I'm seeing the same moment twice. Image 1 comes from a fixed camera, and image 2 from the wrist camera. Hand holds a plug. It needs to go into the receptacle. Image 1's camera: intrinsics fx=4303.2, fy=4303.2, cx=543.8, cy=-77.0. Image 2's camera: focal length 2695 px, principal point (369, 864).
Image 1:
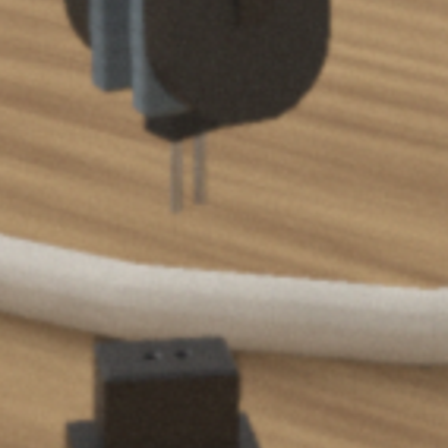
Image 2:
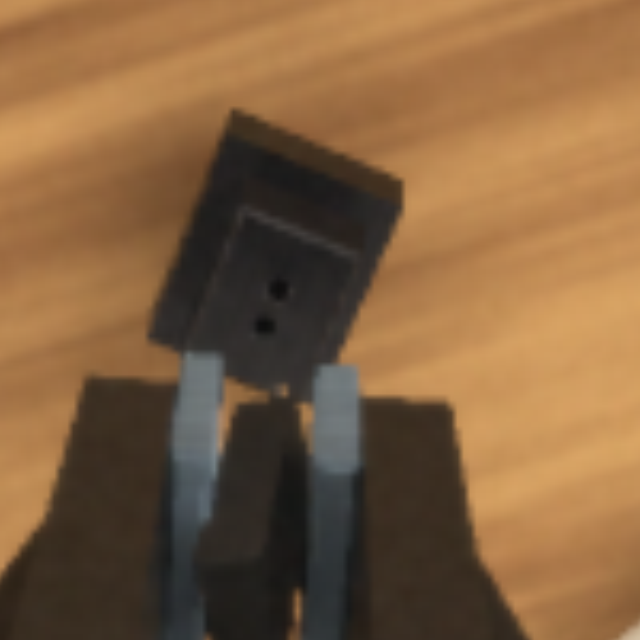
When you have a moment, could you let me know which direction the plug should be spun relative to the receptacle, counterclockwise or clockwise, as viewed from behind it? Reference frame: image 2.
Clockwise
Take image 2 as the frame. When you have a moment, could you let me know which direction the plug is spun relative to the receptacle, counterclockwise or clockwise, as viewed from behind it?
Counterclockwise
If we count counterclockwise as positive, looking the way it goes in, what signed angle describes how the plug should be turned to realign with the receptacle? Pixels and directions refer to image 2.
-34°
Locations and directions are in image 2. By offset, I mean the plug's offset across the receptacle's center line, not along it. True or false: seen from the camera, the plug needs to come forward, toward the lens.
True
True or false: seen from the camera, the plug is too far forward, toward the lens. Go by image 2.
False
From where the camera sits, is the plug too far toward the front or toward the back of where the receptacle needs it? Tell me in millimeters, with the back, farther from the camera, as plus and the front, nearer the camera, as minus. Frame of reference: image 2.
+3 mm
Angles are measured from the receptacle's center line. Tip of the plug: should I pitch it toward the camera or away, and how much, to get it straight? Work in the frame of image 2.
Toward, 2°
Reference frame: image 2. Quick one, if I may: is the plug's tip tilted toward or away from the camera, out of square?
Away
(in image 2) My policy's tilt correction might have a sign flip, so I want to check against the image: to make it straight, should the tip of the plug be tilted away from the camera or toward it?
The tip should be tilted toward the camera.
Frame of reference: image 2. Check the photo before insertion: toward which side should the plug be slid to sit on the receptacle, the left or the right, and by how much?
The left, 1 mm
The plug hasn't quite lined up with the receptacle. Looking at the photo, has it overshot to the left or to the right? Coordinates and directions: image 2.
It has overshot to the right.
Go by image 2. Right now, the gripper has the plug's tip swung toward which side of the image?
Right
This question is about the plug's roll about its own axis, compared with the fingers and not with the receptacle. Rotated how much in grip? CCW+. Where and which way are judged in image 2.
+15°
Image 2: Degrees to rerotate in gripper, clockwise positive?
+15°
